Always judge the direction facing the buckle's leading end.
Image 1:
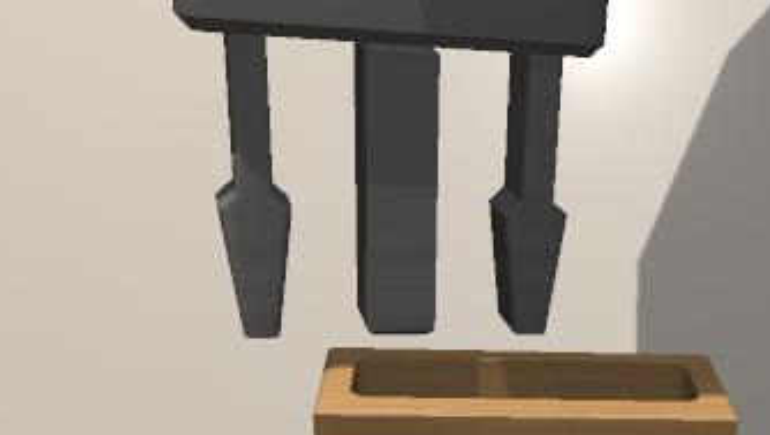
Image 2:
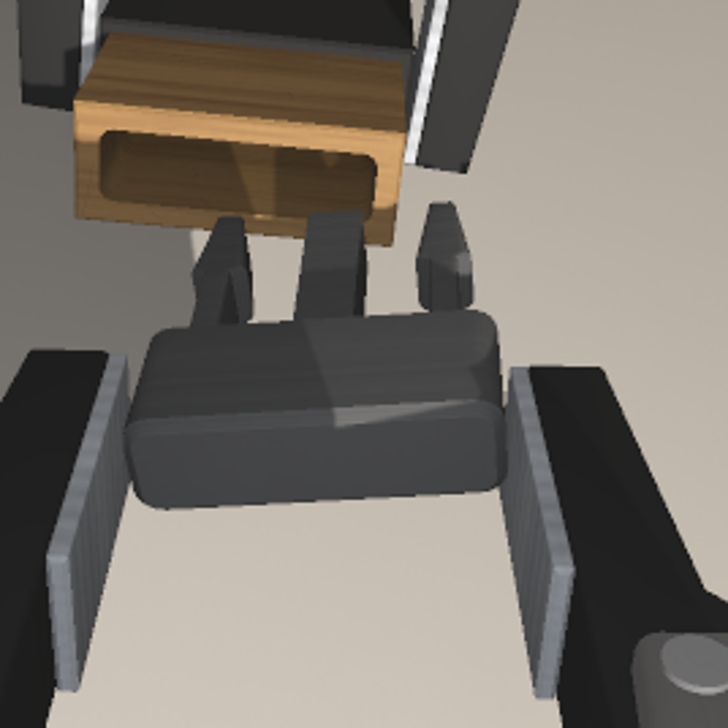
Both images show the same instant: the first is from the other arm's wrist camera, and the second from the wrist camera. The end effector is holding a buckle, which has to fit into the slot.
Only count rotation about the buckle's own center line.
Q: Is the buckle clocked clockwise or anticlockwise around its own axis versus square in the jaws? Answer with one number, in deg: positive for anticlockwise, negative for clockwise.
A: -8
